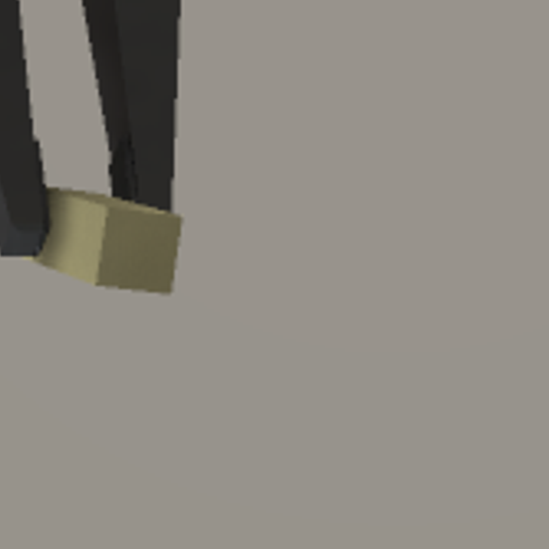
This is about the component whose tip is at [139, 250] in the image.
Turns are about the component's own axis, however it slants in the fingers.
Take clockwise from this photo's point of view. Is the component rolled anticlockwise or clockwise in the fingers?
clockwise
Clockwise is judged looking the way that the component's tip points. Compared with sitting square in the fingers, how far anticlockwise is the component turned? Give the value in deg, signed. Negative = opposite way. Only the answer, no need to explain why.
+10
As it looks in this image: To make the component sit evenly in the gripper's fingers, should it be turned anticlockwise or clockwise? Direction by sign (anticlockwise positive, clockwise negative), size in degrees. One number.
+10
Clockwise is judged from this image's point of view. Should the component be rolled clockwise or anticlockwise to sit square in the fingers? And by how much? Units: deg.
anticlockwise, 10°
